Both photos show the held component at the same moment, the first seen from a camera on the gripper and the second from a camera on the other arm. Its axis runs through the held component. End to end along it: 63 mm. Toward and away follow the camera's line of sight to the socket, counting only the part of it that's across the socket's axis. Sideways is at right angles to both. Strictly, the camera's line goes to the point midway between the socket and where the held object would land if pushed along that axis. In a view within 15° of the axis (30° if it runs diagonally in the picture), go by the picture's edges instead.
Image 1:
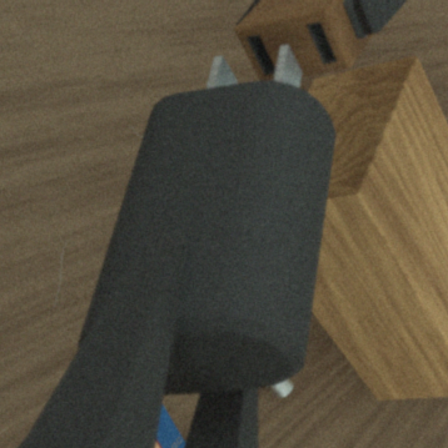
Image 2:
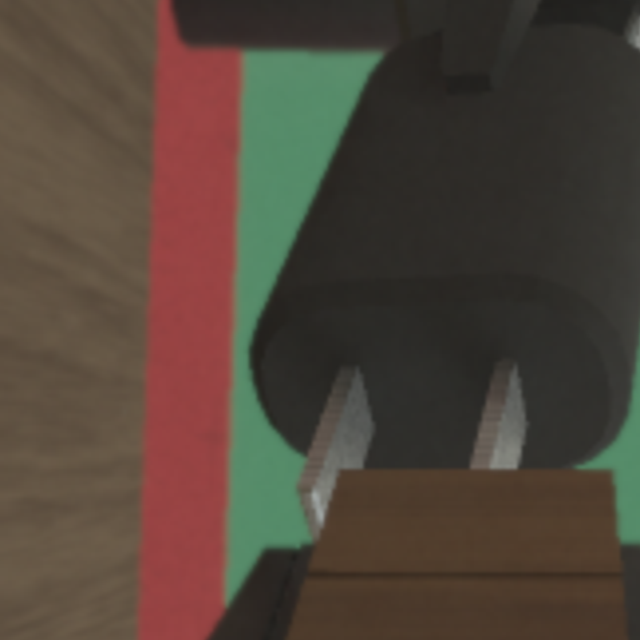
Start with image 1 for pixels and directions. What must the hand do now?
Swing the held component's rear end 18° to the left and 2° nearer to the camera, pivoting on its tip. Turn it 7° anticlockwise, as seen from its rear end. Move the held component 2.8 mm to the right and 5.3 mm nearer to the camera. Then slide it straight in.
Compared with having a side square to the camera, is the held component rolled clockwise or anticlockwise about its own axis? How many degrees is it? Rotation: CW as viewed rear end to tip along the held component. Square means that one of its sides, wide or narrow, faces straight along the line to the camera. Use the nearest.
anticlockwise, 34°
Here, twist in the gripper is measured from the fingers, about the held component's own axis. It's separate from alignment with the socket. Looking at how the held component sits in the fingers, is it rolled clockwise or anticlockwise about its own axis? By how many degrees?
0°
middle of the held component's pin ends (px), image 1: (259, 62)
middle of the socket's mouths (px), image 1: (291, 49)
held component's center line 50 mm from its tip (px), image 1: (208, 291)
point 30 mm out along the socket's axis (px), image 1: (220, 136)
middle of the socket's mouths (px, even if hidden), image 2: (478, 539)
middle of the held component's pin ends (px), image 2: (397, 520)
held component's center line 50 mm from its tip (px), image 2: (497, 176)
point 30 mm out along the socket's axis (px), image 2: (493, 392)
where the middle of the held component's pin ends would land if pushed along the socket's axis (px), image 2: (394, 535)
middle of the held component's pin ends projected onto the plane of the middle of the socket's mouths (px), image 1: (264, 56)
